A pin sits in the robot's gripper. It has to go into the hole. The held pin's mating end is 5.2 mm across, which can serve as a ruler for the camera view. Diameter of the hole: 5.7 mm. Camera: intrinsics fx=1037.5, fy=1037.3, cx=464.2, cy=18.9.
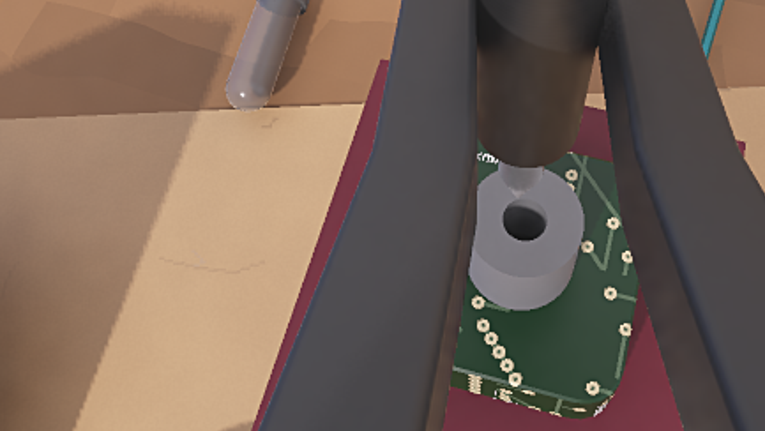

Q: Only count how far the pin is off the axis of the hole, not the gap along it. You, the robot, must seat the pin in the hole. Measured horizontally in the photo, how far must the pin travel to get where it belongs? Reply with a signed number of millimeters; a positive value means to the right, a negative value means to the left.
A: +1.2 mm

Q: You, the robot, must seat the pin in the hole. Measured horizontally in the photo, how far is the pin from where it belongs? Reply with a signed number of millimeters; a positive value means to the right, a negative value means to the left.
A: -1.2 mm

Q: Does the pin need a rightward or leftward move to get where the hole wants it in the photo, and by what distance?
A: Rightward, 1.2 mm
